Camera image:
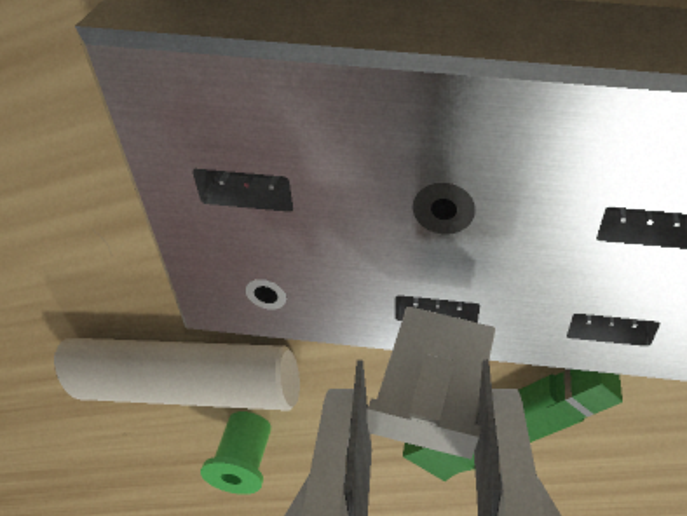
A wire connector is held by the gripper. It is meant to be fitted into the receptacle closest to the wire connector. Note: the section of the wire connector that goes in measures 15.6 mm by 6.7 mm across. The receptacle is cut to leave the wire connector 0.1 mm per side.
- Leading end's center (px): x=448, y=327

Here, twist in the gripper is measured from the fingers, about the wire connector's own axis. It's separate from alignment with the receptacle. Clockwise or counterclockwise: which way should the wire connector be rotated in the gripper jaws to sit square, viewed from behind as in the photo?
Counterclockwise

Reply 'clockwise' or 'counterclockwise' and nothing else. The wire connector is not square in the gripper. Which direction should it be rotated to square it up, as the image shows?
counterclockwise

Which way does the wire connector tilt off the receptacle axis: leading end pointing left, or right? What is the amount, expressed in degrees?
Right, 6°

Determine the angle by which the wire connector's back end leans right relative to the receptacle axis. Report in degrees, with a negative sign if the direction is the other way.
-6
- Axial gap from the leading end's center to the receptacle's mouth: 8.4 mm

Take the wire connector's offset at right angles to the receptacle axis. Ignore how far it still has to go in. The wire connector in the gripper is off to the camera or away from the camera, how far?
To the camera, 5.4 mm.

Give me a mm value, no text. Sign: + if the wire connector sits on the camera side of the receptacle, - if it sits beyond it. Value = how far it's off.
5.4

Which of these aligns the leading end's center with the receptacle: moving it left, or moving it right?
Left
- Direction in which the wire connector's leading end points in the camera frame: [0.23, -0.76, 0.60]
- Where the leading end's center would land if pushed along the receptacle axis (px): x=452, y=293
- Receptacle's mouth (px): x=436, y=312
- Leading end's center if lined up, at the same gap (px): x=432, y=345

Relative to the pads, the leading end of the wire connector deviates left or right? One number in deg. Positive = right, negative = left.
+13
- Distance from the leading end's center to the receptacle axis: 6.0 mm
